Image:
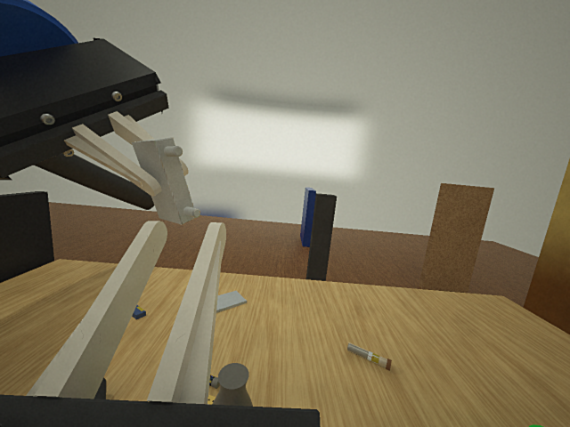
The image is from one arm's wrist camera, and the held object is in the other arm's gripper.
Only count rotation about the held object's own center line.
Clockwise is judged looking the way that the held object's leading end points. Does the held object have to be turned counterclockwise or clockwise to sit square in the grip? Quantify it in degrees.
clockwise, 15°
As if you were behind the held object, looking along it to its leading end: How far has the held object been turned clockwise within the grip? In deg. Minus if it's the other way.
-15
